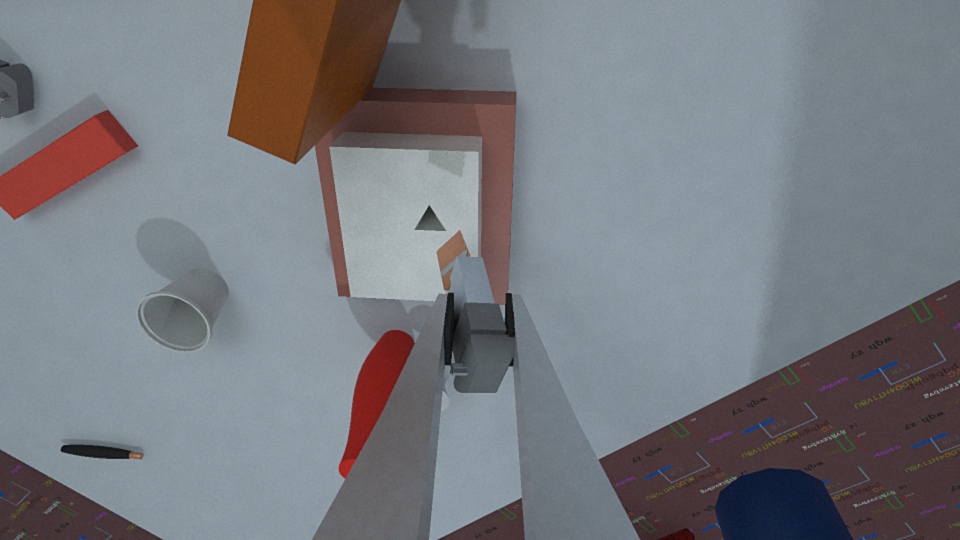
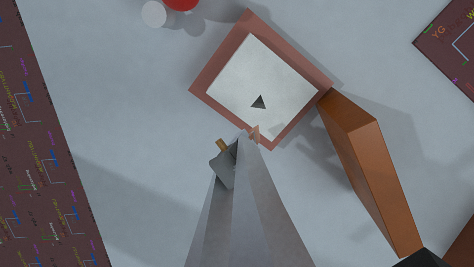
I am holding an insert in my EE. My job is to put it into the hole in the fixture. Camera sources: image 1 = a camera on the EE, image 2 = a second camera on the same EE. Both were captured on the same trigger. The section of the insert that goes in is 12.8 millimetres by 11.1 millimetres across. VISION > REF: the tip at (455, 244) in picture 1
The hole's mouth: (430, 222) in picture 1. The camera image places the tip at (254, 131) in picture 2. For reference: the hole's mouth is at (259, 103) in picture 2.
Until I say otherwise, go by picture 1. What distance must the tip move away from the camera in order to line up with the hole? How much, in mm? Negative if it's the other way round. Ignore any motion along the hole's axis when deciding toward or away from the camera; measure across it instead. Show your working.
Picture 1: tip at (455, 244), hole at (430, 222)
Picture 2: tip at (254, 131), hole at (259, 103)
Let g be the gap along the axis, d the offset away from picture 1's camera, and s the offset to the right in picture 1
s ≈ 11.8 mm
In picture 1 it looks 4.6 mm out along the axis: 0.48 g + 0.88 d - 0.05 s = 4.6
In picture 2 it looks 19.9 mm out along the axis: 0.29 g - 0.89 d + 0.36 s = 19.9
Solving: g = 27.0 mm, d = -8.8 mm
Answer: 8.8

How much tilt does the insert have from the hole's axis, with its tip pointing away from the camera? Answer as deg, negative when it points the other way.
-8

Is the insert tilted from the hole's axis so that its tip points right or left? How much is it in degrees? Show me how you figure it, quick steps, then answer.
Tip at (455, 244)
50 mm back along its center line: (481, 354)
If it were straight, that would be at (434, 329)
The difference has a component of 53.9 px right
At about 3.4 px/mm, that's 53.9 / 3.4 = 15.9 mm
Its tail end leans asin(15.9 / 50) = 19° that way, so its tip points left
Answer: left, 19 degrees

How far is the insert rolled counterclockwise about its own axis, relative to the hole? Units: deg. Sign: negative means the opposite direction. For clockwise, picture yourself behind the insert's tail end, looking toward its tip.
-14

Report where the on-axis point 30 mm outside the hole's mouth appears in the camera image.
(417, 259)

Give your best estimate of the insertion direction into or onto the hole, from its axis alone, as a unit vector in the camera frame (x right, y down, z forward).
[0.08, -0.53, 0.85]

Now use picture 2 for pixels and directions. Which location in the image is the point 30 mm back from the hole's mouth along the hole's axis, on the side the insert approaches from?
(261, 115)

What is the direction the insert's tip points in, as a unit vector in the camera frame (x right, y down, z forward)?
[0.35, -0.43, 0.83]

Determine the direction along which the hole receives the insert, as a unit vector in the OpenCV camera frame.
[0.01, -0.38, 0.92]

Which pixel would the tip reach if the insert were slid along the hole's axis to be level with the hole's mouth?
(253, 119)

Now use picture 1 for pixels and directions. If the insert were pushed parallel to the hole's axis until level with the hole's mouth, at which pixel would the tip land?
(463, 211)

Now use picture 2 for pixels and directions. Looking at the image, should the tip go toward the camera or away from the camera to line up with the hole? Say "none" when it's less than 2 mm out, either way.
toward
